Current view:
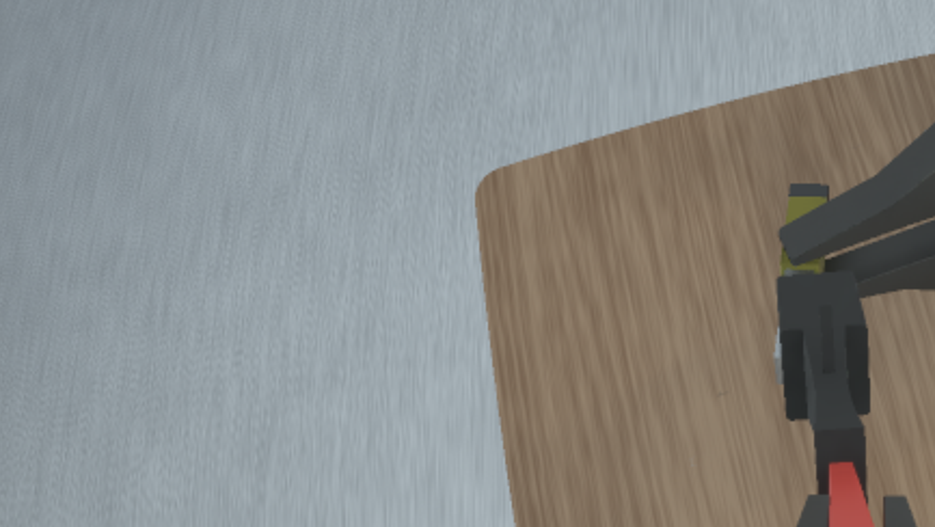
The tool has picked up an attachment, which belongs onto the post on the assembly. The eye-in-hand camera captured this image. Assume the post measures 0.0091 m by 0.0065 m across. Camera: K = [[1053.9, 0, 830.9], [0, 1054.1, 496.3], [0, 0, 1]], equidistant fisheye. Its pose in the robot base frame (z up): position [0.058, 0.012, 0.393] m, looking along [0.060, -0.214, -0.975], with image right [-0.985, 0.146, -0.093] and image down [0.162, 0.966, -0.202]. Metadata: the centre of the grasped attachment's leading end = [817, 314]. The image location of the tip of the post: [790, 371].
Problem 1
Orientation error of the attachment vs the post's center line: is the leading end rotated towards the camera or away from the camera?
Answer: away
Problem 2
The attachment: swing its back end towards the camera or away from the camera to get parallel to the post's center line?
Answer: away
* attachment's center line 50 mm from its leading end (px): [837, 451]
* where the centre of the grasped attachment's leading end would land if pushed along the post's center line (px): [821, 276]
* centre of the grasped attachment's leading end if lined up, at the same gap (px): [786, 408]
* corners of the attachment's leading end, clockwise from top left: [775, 275], [854, 269], [857, 352], [781, 358]
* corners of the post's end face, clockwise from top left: [773, 357], [804, 358], [806, 384], [776, 383]
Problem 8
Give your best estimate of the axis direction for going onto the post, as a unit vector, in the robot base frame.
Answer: [-0.17, -0.92, -0.36]
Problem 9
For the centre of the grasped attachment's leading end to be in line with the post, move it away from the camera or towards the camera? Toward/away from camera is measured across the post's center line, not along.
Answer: away
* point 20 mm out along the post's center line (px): [781, 446]
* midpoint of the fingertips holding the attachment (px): [856, 520]
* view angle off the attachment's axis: 23.9°
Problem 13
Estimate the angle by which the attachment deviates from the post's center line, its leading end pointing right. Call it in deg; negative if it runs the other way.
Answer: -5.3
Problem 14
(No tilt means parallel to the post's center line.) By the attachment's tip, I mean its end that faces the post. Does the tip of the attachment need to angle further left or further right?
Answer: Further right
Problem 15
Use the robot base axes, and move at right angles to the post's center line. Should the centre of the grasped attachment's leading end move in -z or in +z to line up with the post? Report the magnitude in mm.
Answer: -z, 27.1 mm
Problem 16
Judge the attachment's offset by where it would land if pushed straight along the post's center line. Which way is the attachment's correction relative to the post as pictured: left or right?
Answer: Left
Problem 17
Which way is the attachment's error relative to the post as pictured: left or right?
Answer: Right
